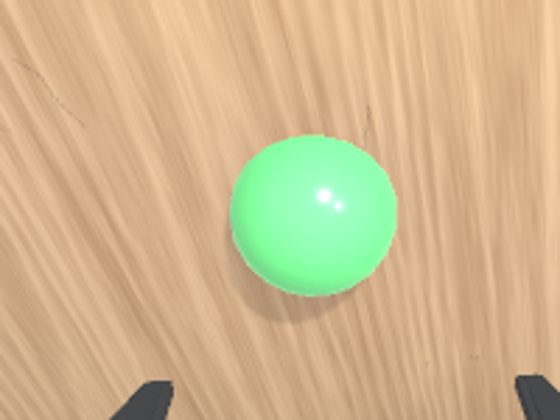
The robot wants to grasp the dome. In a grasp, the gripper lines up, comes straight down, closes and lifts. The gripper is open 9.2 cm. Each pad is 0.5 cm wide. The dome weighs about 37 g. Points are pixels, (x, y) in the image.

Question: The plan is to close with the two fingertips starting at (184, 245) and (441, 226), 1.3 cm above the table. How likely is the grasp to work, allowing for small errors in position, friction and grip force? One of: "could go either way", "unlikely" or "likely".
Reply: could go either way
